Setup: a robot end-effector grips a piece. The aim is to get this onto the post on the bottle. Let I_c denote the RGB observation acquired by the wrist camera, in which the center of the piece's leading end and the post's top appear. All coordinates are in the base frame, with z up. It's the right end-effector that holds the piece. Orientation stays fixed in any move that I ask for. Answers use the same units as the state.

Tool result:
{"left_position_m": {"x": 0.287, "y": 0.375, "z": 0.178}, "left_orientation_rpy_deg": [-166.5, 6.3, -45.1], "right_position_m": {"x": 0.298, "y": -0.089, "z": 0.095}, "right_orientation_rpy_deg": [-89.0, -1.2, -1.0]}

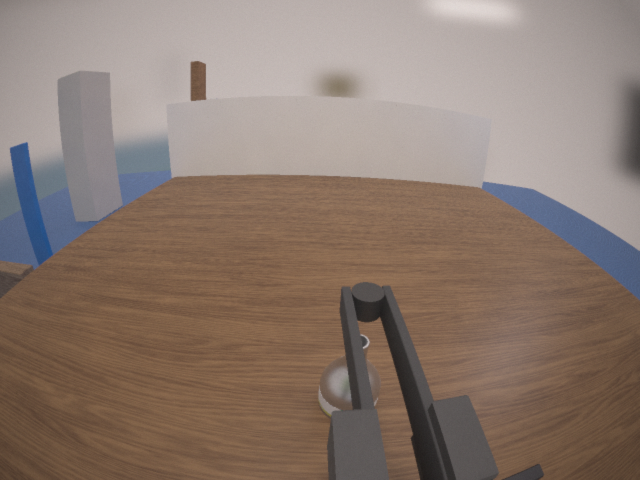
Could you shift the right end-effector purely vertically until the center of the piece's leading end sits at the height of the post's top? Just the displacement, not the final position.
{"x": 0.000, "y": 0.000, "z": -0.023}

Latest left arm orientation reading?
[-166.5, 6.3, -45.1]
